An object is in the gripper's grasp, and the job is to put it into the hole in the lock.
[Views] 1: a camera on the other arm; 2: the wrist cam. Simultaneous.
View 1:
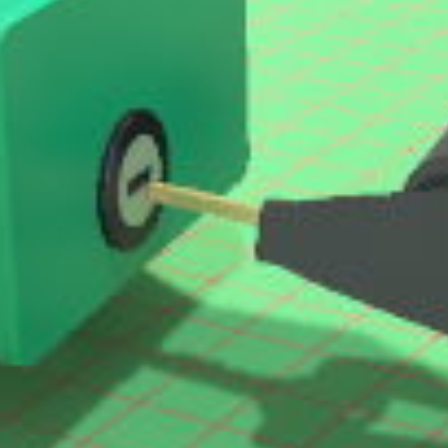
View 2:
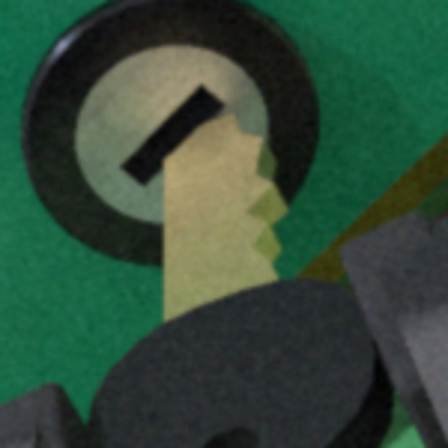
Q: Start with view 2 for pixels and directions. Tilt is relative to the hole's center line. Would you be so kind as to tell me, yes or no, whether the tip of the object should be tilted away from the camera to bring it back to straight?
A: Yes

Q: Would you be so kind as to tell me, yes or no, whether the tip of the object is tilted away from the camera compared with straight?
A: No

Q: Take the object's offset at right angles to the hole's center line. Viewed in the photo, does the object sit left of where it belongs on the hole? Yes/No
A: No

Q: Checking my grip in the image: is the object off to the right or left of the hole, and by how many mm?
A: Right, 3.9 mm

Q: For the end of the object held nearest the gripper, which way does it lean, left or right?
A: left

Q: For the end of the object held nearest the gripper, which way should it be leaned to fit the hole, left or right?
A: right

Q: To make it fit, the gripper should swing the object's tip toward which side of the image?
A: Left

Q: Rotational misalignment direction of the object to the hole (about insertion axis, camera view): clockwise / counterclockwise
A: clockwise

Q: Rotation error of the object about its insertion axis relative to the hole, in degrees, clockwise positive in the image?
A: +21.0

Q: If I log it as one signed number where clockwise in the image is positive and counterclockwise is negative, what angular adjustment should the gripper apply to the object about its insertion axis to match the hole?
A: -21.0°
